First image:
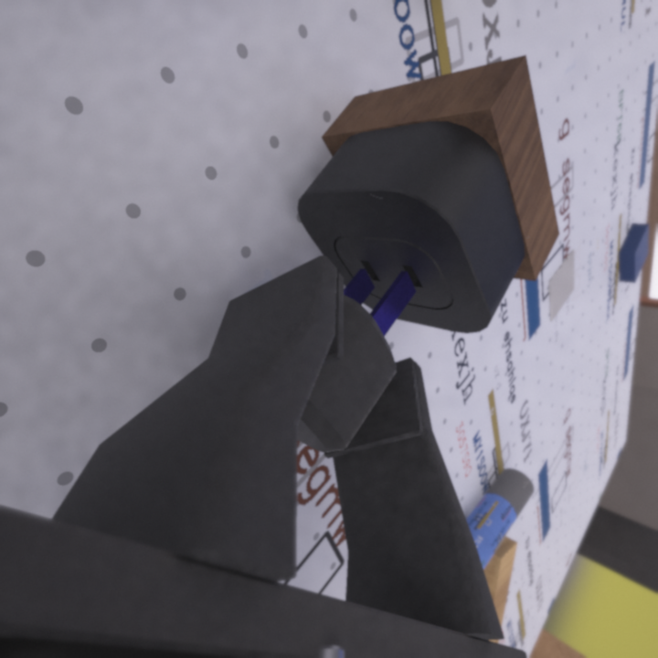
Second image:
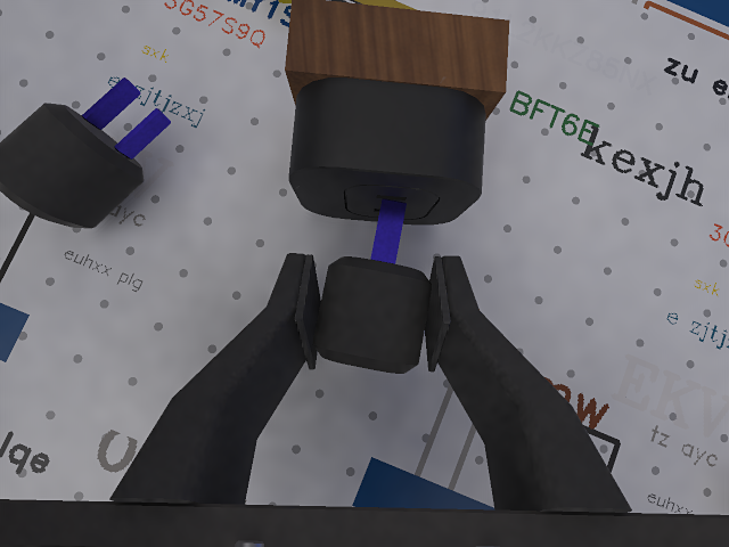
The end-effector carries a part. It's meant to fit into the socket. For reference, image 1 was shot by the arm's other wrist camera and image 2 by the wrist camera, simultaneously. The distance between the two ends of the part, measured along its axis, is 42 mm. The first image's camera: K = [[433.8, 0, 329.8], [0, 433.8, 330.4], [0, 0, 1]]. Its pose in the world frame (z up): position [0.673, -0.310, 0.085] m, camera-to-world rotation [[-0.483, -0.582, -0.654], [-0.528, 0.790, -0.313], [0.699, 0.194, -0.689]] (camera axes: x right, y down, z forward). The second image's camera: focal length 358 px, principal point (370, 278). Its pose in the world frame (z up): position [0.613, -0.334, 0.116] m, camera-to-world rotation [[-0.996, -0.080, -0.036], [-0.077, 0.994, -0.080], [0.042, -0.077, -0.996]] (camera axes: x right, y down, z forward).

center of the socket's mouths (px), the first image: (390, 273)
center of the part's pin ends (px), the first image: (388, 278)
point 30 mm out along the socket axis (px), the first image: (323, 376)
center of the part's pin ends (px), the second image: (393, 208)
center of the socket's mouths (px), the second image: (389, 204)
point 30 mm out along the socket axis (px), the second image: (380, 316)
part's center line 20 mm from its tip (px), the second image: (379, 280)
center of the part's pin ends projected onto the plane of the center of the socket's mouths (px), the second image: (393, 206)
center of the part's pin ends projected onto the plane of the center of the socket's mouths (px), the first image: (389, 276)

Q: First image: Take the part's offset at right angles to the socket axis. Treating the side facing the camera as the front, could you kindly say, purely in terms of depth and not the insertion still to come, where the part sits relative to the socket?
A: Behind it

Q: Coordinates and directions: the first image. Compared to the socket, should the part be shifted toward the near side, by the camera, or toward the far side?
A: Toward the near side, 1.5 mm.

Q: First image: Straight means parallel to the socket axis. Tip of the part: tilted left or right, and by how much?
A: Right by 4°

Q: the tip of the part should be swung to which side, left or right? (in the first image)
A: left

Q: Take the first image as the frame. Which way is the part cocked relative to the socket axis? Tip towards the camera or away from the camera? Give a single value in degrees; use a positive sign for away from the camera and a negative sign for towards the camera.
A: 6

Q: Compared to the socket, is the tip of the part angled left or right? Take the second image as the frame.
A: Right.

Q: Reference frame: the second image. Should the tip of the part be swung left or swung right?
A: It should be swung left.
